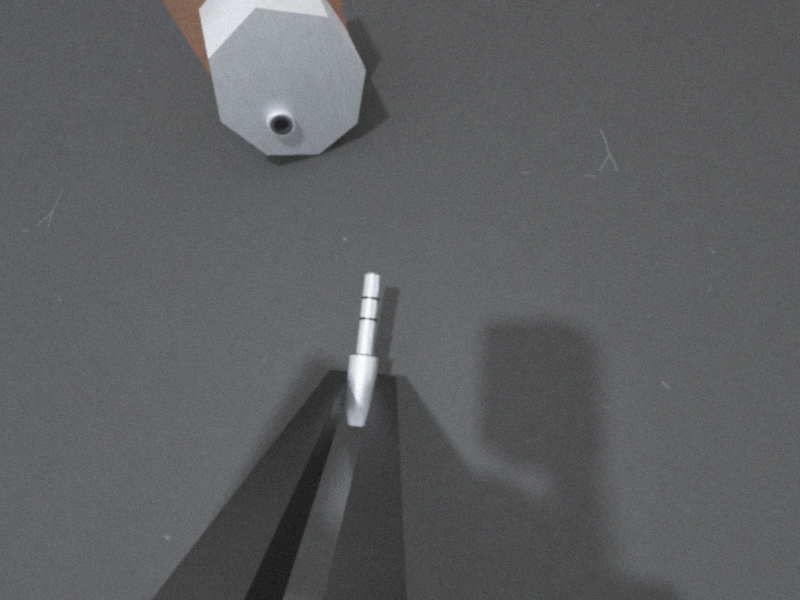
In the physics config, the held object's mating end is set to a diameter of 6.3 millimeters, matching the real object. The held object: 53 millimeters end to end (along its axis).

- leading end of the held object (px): (373, 274)
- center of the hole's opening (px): (281, 125)
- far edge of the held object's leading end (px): (374, 275)
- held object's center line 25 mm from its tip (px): (365, 342)
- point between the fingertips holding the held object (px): (363, 381)
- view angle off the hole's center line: 36.7 degrees
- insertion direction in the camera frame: [-0.33, -0.86, 0.40]
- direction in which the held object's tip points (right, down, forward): [0.09, -0.98, 0.18]
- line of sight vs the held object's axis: 76.0 degrees
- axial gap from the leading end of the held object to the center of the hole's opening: 89.2 mm
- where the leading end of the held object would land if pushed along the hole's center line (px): (316, 117)
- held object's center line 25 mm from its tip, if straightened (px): (395, 334)
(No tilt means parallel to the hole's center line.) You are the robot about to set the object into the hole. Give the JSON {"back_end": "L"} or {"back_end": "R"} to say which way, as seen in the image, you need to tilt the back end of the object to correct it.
{"back_end": "R"}
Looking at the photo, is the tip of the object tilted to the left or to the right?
To the right.
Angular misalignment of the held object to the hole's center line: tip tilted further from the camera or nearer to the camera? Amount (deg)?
15.4 degrees nearer
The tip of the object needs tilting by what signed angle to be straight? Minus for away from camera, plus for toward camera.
-15.4°
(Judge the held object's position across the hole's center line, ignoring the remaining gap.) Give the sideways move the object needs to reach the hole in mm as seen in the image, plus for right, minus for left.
-16.6 mm
